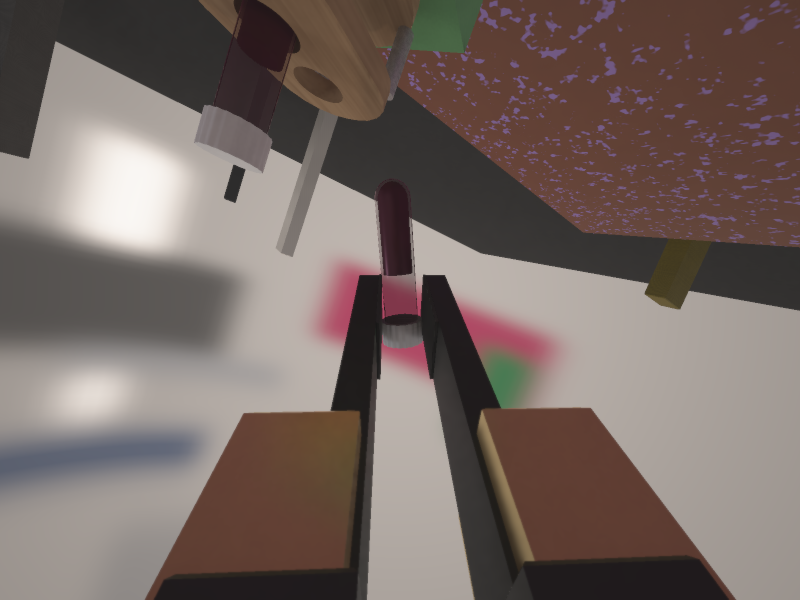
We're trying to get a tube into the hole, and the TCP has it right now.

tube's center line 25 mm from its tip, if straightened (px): (365, 253)
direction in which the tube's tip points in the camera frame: [-0.07, -0.97, -0.22]
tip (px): (391, 179)
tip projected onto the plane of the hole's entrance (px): (407, 131)
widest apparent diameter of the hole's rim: 57 px
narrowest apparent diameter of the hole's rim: 22 px
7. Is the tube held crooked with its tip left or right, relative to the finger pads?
left
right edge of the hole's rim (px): (342, 98)
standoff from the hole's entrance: 15.3 mm
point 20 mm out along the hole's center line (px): (297, 154)
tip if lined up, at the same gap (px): (302, 138)
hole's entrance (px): (318, 86)
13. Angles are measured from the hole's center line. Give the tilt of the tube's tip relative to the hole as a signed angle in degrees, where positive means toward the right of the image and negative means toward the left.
-25.1°
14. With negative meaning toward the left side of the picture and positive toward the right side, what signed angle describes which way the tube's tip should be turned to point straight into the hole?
+25.1°
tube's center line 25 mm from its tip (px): (397, 258)
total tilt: 25.1°
